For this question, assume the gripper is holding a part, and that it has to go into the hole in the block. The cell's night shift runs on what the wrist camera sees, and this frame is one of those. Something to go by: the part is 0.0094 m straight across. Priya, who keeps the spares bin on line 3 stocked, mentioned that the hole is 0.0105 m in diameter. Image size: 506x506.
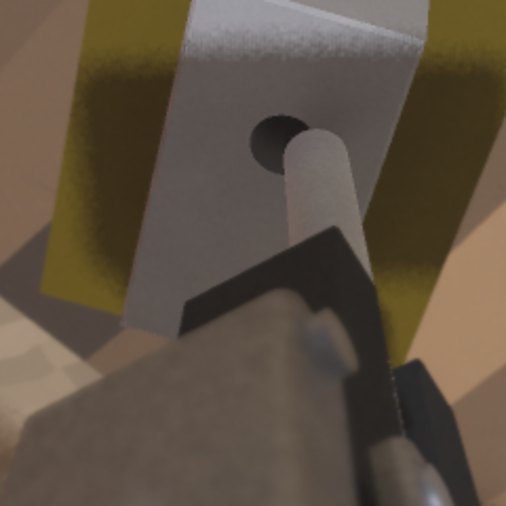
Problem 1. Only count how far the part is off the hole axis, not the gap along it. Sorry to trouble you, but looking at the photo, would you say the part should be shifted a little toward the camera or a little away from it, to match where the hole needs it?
away

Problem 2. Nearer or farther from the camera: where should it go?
farther

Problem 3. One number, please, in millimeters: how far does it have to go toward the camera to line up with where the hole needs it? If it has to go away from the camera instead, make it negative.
-3.5 mm

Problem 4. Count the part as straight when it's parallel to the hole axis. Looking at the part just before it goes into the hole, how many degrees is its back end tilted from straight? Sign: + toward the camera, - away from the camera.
+7.5°

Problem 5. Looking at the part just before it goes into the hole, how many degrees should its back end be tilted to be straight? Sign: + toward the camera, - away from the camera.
-7.5°

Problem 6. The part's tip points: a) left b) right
a

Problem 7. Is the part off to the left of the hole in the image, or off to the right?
It's off to the right.

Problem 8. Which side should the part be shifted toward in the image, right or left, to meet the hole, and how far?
Left, 5.1 mm

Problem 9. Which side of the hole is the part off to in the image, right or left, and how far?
Right, 5.1 mm
